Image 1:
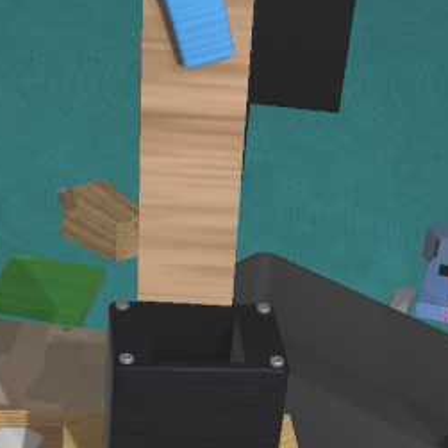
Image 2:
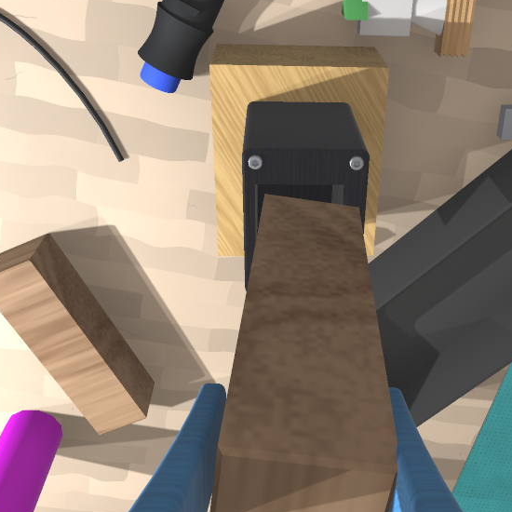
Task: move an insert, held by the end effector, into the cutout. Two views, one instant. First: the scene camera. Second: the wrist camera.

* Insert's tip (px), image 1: x=186, y=279
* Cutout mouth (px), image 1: x=195, y=337
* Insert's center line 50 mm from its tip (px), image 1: x=192, y=164
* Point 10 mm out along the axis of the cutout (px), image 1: x=197, y=315
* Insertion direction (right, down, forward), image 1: [-0.07, 0.79, 0.61]
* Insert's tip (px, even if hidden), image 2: x=305, y=241
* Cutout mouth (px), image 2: x=298, y=224
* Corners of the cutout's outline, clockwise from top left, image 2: x=254, y=184, x=343, y=184, x=339, y=261, x=255, y=262
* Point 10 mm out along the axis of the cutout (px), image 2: x=299, y=235
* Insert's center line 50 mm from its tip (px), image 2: x=303, y=308
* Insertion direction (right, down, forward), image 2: [-0.06, -0.48, 0.87]
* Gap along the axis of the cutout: 25 mm
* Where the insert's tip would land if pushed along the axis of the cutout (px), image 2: x=302, y=213
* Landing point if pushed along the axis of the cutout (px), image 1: x=182, y=335
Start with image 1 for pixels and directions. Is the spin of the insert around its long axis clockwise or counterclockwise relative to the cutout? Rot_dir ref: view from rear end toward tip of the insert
Clockwise
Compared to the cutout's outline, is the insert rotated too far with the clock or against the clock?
with
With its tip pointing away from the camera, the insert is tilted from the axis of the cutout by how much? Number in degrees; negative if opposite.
4
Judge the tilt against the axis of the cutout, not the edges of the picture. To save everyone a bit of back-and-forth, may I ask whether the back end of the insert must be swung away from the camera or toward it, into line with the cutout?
Away
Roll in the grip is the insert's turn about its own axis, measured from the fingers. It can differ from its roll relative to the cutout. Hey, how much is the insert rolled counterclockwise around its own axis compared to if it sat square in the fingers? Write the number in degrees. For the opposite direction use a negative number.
-7
